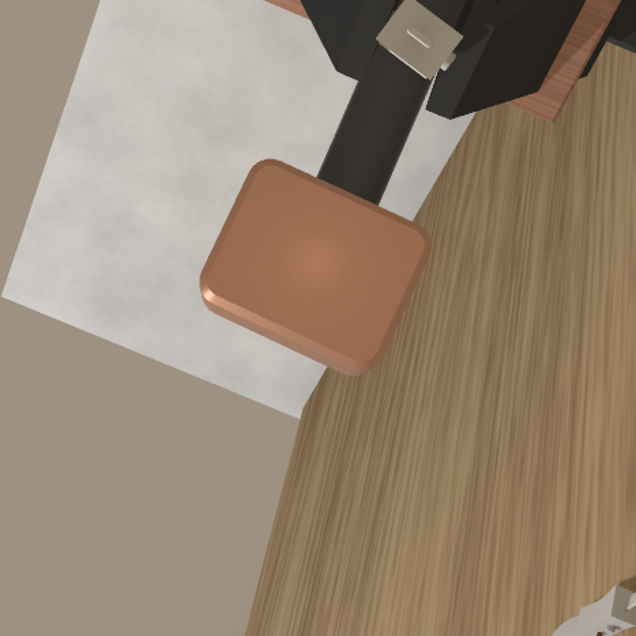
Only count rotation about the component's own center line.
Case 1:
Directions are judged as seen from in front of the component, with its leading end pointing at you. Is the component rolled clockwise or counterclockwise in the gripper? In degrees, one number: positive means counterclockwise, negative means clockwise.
-14

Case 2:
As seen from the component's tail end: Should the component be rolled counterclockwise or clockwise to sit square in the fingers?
Clockwise

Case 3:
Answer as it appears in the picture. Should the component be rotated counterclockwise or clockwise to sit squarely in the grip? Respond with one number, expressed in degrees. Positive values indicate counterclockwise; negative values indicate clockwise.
14

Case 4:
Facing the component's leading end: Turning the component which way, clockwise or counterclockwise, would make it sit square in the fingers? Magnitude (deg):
14° counterclockwise
